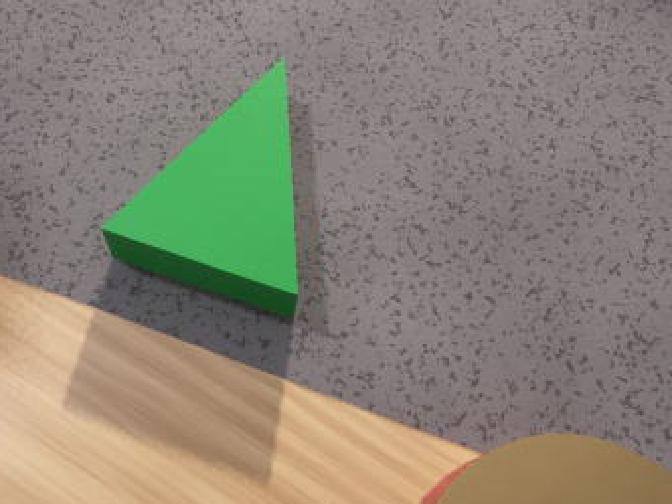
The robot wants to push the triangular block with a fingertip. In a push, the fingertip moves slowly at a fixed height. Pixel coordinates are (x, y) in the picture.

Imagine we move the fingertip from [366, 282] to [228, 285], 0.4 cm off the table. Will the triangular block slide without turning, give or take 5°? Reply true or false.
false
